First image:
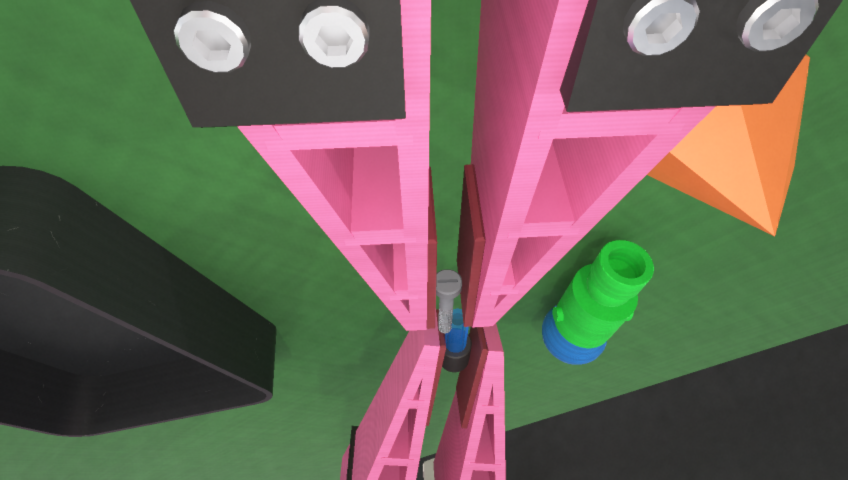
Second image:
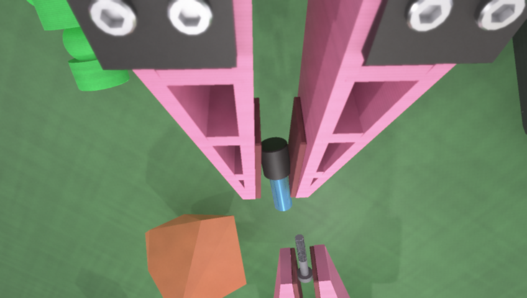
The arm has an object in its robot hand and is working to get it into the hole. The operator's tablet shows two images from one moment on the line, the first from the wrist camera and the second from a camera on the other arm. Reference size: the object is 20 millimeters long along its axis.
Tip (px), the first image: [444, 327]
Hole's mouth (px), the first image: [457, 319]
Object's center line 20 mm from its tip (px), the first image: [447, 281]
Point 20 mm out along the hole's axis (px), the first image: [462, 276]
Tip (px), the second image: [299, 237]
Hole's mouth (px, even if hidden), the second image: [283, 205]
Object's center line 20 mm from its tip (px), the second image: [305, 276]
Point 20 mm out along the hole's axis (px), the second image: [290, 246]
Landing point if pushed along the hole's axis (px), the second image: [296, 217]
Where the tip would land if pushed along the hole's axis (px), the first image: [443, 344]
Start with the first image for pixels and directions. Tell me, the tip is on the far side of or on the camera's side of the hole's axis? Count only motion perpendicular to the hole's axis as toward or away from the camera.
Camera's side
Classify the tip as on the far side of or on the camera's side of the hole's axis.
Camera's side
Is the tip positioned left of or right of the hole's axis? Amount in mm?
Left, 2.8 mm
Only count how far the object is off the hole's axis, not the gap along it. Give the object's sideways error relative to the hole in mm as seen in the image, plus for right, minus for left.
-2.8 mm
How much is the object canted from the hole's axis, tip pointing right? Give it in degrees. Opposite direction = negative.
0
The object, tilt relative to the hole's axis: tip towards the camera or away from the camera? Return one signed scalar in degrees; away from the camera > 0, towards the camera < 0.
0
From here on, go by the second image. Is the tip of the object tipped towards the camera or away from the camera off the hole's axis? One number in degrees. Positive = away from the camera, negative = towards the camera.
0
